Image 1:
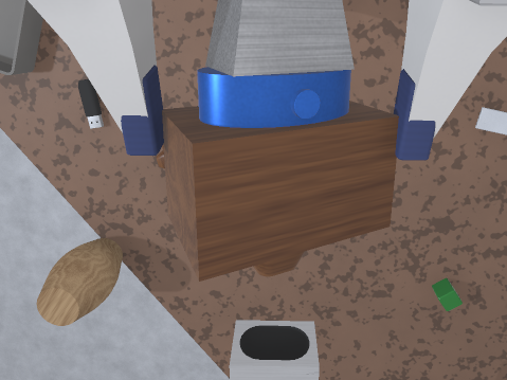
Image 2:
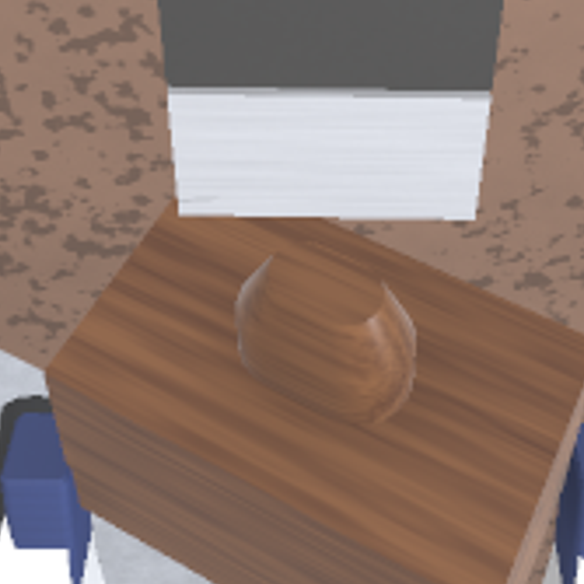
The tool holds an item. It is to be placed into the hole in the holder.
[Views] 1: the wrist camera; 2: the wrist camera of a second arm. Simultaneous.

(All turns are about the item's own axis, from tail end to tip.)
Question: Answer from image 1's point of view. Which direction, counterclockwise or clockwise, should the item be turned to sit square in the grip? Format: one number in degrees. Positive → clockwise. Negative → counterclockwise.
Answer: 27

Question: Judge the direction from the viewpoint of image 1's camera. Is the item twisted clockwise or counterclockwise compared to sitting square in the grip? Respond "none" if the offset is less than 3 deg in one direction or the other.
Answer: Counterclockwise

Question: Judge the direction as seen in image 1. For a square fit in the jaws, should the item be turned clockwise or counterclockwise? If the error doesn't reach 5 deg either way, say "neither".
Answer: Clockwise
